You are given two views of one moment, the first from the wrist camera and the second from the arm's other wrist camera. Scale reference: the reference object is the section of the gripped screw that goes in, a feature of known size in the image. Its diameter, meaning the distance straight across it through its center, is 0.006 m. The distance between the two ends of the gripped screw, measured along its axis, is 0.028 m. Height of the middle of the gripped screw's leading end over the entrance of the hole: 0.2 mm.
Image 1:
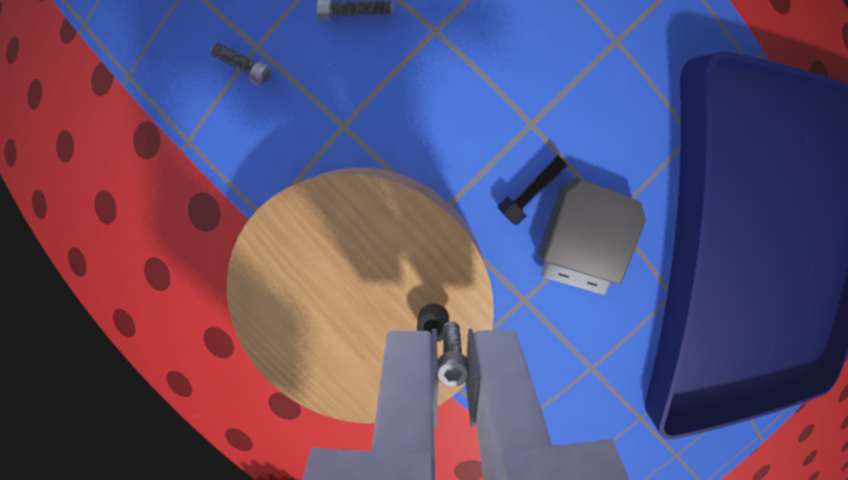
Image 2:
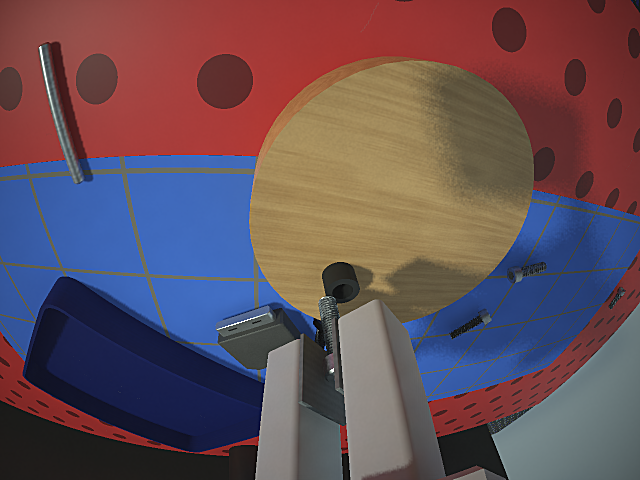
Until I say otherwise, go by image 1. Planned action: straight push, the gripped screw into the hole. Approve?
Not yet. Shift the gripped screw 6 mm left. Then push it straight in.
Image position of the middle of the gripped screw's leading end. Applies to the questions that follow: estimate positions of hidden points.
(451, 328)
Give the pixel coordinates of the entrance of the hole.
(433, 328)
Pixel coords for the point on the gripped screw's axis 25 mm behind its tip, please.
(452, 369)
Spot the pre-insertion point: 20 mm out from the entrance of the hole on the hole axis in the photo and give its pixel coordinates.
(431, 359)
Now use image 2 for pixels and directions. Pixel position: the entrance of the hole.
(342, 291)
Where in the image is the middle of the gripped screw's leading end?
(327, 301)
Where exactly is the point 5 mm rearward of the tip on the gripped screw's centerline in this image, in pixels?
(329, 313)
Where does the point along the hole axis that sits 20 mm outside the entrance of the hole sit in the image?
(355, 342)
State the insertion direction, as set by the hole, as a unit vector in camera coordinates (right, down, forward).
[-0.13, -0.58, 0.80]
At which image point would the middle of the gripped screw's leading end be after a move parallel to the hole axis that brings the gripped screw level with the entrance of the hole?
(327, 301)
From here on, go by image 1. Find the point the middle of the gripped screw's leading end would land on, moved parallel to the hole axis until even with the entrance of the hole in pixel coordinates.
(451, 328)
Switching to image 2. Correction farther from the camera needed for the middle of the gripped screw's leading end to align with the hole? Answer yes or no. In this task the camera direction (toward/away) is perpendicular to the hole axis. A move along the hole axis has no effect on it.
No
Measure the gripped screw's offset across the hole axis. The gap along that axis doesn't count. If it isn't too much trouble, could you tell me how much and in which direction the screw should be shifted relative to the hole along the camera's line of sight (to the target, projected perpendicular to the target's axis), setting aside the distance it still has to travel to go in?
3 mm toward the camera
